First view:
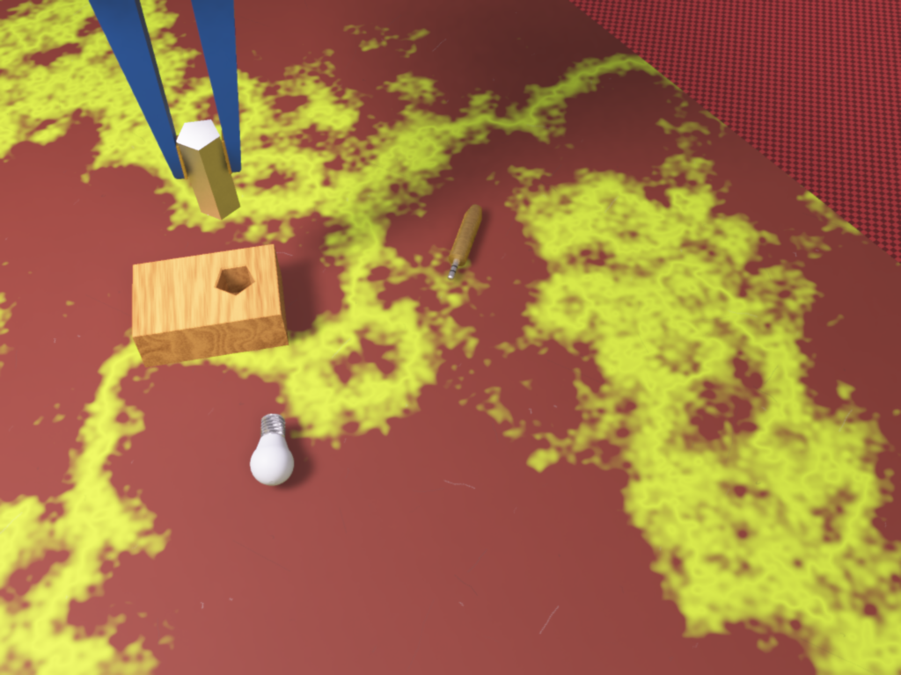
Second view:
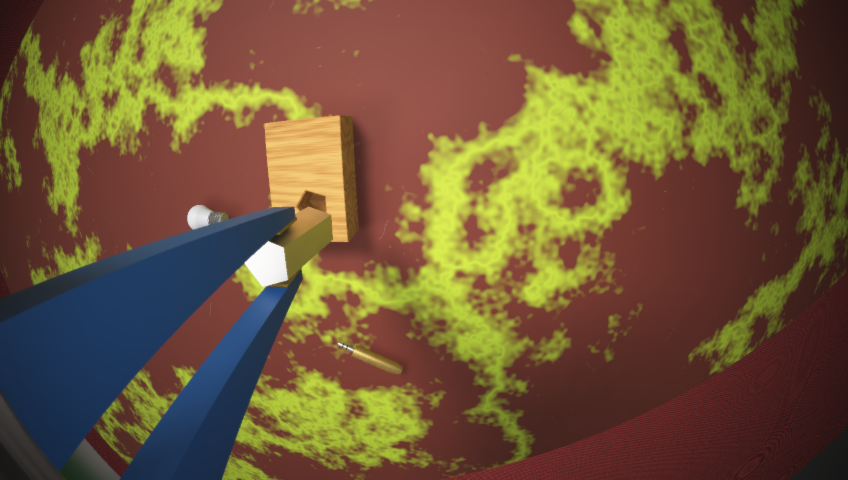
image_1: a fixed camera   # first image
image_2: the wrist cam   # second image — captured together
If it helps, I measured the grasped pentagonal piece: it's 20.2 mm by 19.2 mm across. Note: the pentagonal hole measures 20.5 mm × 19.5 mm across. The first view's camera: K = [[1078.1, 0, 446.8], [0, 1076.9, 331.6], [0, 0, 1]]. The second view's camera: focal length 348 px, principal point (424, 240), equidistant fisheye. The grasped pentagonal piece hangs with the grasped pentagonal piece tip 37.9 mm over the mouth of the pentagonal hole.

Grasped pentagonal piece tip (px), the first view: (220, 204)
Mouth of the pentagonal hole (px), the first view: (234, 278)
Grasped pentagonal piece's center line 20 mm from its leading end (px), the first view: (211, 177)
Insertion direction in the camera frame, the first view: [0.03, 0.61, 0.79]
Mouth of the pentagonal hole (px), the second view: (312, 207)
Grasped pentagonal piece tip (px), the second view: (316, 226)
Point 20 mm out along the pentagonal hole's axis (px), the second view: (299, 216)
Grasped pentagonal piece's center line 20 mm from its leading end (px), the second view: (298, 238)
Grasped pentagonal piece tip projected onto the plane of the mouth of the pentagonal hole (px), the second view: (339, 208)
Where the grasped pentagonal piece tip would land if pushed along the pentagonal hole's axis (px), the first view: (234, 254)
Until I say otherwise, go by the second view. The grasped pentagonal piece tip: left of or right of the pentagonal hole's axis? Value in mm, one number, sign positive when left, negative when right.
-17.1
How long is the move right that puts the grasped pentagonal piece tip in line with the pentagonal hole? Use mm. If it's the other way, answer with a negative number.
-17.1
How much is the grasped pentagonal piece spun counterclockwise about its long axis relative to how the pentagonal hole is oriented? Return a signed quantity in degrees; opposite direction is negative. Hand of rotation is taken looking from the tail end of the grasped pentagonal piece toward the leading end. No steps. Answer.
-1
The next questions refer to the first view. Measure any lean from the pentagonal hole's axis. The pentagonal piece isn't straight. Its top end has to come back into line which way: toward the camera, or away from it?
away
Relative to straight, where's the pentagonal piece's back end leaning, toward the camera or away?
It's leaning toward the camera.
